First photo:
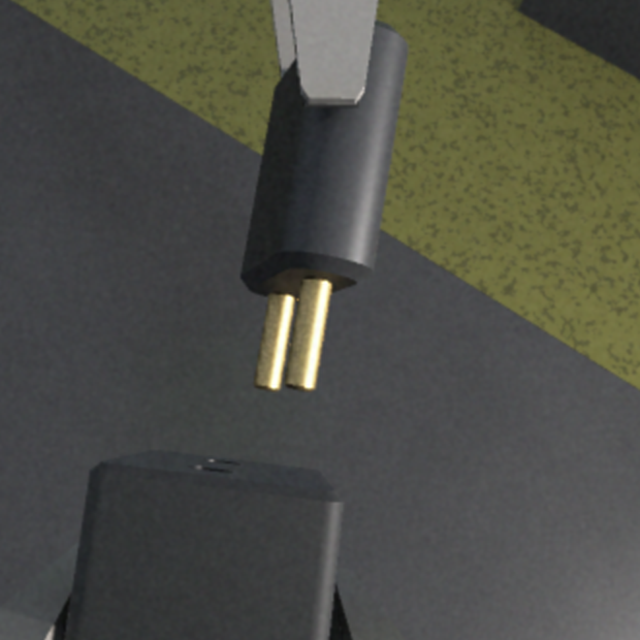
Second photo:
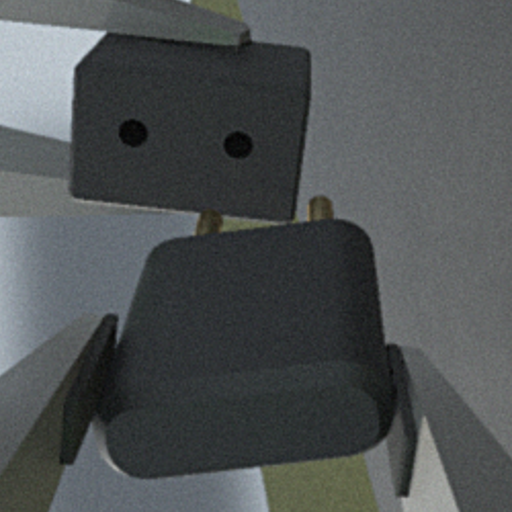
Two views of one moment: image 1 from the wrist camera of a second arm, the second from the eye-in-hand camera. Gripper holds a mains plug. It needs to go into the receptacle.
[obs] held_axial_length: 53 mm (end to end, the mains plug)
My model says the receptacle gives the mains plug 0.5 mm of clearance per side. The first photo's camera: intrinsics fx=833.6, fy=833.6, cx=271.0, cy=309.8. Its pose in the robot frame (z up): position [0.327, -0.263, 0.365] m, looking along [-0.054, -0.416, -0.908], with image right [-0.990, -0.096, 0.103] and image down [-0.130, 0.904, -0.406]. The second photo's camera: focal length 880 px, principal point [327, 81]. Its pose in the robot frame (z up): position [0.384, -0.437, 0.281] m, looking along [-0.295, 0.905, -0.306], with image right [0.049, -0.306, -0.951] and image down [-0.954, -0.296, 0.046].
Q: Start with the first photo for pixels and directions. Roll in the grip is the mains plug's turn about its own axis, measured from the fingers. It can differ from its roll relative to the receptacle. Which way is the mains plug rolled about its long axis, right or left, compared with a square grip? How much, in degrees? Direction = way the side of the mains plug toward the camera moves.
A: Right, 15°
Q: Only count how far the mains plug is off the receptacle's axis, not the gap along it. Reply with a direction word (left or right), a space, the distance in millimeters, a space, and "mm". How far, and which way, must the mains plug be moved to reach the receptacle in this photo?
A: left 7.6 mm
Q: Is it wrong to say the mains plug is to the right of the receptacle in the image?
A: No
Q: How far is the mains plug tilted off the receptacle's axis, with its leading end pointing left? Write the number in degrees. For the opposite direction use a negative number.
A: 3
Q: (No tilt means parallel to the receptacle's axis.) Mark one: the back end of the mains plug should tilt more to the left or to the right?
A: left
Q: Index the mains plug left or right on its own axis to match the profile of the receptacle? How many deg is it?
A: Left, 15°
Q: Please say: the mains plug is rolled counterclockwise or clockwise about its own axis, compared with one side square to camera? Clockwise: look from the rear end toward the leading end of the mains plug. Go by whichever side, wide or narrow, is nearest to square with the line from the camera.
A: Counterclockwise
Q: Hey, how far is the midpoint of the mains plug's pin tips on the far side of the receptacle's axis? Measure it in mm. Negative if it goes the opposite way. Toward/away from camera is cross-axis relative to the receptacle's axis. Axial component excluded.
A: 15.6
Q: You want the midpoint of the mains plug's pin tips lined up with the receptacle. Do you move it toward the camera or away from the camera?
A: Toward
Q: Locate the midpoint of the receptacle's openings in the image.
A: [216, 465]
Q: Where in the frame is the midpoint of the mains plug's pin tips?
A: [280, 389]
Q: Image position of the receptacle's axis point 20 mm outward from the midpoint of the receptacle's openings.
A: [236, 313]
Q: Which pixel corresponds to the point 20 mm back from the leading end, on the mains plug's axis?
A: [302, 261]
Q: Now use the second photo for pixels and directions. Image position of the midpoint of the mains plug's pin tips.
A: [265, 212]
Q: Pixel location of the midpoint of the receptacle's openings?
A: [186, 139]
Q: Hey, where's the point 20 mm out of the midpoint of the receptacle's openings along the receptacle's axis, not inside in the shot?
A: [168, 184]
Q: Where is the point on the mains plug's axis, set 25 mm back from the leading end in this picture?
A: [256, 295]
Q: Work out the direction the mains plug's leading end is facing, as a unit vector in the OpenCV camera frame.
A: [-0.02, -0.34, 0.94]
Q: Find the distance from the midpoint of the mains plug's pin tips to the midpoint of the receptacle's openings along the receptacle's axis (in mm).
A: 11.3 mm
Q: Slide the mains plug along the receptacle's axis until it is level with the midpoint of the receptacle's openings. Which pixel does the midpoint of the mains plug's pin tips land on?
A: [268, 185]
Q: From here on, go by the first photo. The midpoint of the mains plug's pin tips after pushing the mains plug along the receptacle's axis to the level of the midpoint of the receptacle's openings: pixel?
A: [271, 465]
